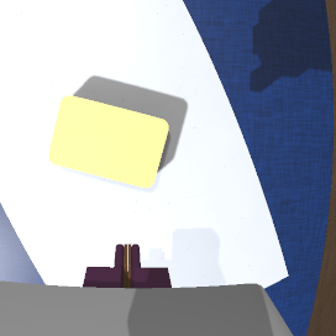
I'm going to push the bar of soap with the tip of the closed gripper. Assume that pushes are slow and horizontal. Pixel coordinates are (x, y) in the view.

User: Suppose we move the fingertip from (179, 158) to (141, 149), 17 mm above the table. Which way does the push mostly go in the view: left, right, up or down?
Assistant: left

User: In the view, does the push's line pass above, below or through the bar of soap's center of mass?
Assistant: Through it

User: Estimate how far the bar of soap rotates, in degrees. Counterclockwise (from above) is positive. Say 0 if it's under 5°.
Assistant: 0
